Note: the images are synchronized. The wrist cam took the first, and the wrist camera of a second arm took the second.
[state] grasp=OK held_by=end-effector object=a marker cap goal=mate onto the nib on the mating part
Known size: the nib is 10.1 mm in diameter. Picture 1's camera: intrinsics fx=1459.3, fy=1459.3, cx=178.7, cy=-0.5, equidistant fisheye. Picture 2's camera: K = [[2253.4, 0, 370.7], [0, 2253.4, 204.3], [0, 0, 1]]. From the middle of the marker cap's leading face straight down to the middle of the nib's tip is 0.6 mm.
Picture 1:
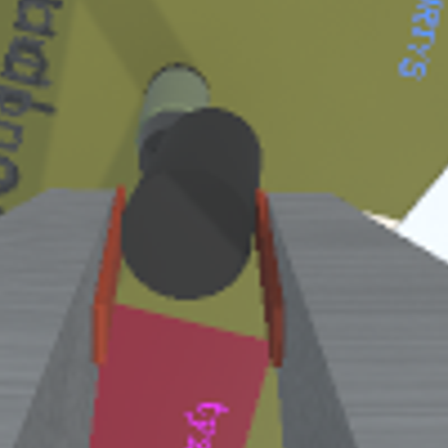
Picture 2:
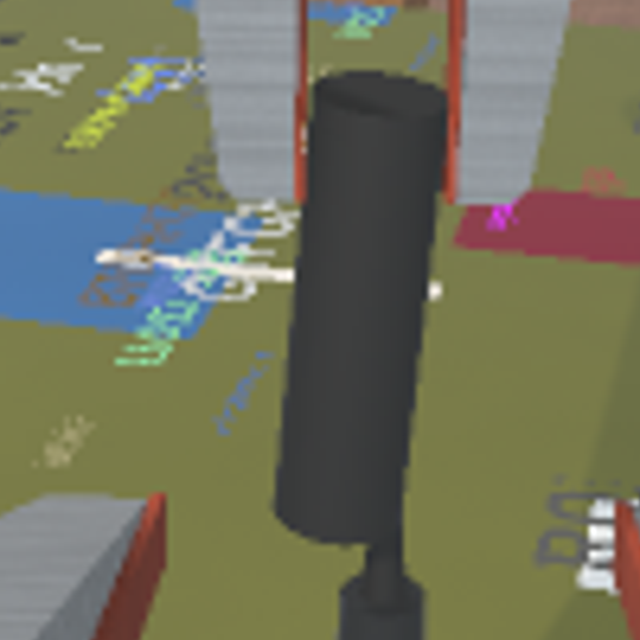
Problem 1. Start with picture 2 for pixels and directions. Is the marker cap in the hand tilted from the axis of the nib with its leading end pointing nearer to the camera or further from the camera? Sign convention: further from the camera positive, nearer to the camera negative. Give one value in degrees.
0
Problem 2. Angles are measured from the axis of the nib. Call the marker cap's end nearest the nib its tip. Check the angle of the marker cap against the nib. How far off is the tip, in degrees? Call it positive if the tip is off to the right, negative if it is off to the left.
-4°
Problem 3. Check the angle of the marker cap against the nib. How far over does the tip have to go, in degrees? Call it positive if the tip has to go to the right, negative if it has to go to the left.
+4°
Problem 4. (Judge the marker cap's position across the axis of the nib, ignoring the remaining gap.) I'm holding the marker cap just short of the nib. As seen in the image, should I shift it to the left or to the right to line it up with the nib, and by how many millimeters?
To the right, 5.1 mm
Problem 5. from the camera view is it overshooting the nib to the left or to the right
to the left
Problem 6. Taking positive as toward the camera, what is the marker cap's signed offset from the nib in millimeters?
+2.6 mm
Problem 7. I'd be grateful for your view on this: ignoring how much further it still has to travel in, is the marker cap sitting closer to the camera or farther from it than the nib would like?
closer
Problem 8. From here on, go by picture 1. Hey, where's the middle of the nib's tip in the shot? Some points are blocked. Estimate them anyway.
(170, 173)
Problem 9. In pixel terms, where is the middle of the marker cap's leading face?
(210, 158)
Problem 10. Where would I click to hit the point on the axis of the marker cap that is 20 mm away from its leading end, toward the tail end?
(201, 186)
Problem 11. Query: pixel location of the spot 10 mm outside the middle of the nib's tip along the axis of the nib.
(168, 188)
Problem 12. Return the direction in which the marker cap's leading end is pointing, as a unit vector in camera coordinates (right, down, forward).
[0.07, -0.06, 1.00]
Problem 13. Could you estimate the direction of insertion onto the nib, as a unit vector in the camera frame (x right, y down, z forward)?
[0.01, -0.06, 1.00]
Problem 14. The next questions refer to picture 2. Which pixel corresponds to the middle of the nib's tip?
(386, 507)
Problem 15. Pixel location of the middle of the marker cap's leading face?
(337, 513)
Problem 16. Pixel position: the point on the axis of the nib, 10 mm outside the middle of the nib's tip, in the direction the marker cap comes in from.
(390, 422)
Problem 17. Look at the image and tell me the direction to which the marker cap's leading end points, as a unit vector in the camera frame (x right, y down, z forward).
[-0.10, 0.92, 0.37]
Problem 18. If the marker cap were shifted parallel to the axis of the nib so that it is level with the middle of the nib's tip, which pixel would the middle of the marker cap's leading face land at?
(337, 518)
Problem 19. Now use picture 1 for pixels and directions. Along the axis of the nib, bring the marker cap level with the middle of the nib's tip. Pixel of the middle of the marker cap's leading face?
(210, 157)
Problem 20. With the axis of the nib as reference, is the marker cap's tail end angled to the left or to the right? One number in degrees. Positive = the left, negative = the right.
4
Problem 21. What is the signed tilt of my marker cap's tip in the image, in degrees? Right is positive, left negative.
4°
